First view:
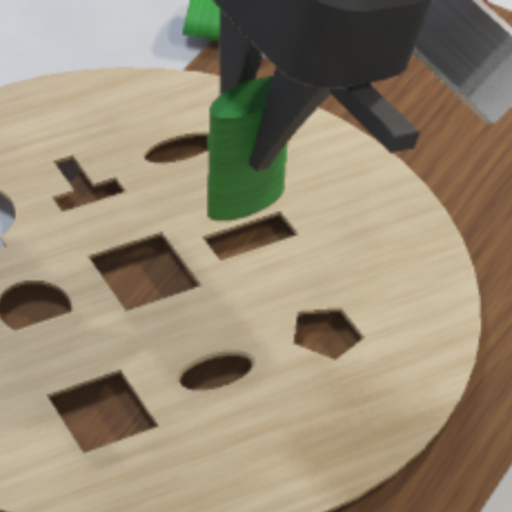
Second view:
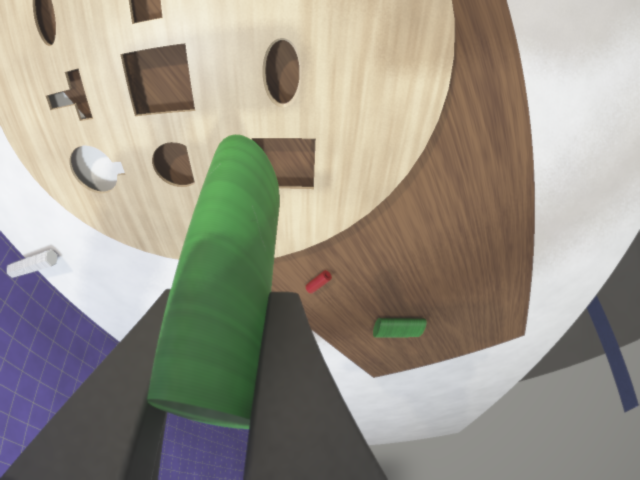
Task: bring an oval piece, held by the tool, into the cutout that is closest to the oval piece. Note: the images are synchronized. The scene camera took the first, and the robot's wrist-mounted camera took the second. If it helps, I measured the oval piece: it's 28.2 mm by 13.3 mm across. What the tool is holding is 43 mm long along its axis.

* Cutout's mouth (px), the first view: [216, 370]
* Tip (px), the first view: [245, 200]
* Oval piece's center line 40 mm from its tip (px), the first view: [250, 104]
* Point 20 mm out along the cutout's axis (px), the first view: [222, 331]
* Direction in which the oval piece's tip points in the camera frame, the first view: [0.08, 0.57, 0.82]
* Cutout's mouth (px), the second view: [282, 73]
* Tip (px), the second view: [247, 191]
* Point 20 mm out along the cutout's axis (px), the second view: [276, 90]
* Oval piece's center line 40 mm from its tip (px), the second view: [213, 397]
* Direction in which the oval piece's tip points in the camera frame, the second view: [0.00, -0.79, 0.61]
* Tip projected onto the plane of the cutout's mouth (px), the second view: [282, 71]
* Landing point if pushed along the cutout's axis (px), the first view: [219, 369]
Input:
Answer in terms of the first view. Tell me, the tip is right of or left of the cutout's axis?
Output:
Right
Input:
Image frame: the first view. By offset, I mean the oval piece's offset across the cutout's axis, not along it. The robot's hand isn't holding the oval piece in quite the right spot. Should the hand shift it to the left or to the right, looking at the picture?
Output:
It should shift it to the left.
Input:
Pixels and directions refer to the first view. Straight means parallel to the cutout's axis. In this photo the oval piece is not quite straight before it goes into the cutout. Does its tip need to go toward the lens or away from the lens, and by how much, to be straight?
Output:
Toward the lens, 3°
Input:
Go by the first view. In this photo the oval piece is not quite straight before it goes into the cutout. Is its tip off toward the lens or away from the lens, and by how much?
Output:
Away from the lens, 3°
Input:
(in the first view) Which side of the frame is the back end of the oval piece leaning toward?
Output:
Left
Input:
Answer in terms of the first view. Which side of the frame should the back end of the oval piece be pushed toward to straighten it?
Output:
Right
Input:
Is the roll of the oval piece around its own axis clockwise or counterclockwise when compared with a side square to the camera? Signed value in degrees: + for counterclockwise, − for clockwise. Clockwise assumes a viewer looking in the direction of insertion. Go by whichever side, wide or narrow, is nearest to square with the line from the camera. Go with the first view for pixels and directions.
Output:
34
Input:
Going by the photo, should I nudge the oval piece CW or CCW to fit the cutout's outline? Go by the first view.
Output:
Nudge it 2° CW.
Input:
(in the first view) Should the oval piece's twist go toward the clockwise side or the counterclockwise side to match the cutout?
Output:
clockwise
